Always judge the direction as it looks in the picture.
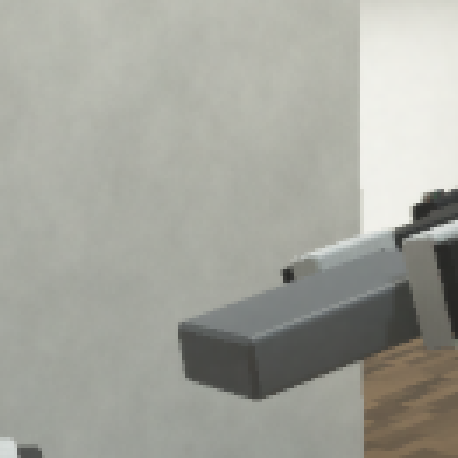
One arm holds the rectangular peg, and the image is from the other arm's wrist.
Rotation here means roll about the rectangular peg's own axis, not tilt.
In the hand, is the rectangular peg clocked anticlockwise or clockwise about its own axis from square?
clockwise
